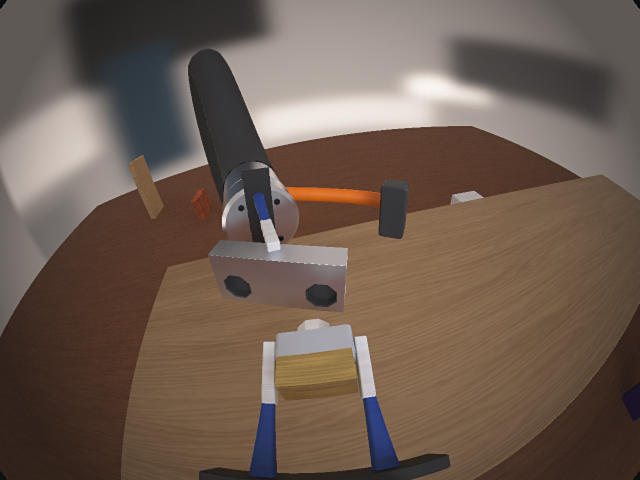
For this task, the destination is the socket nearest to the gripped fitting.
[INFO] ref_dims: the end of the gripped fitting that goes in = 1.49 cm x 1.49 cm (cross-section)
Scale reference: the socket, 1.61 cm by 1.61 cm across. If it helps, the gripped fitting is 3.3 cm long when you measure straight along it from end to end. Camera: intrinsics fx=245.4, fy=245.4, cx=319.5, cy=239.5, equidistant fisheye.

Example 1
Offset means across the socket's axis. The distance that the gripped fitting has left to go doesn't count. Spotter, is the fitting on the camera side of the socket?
Yes

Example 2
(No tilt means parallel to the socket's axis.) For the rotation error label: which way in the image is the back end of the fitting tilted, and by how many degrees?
Right, 11.6°

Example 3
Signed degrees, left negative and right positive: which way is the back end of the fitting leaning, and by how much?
+11.6°
